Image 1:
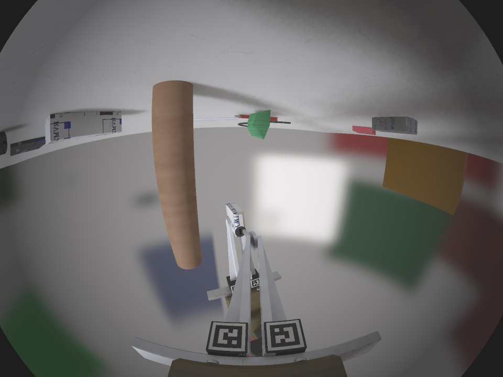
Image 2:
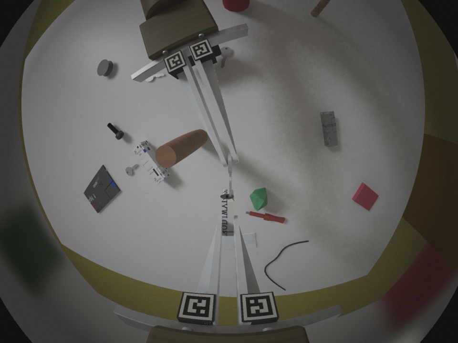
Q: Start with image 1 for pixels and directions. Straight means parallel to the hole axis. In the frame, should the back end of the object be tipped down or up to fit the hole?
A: down
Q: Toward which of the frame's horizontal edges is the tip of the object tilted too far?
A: Toward the bottom edge
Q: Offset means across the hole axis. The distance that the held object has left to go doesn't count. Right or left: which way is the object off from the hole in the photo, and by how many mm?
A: Right, 3.1 mm
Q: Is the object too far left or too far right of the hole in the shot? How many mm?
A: Right, 3.1 mm
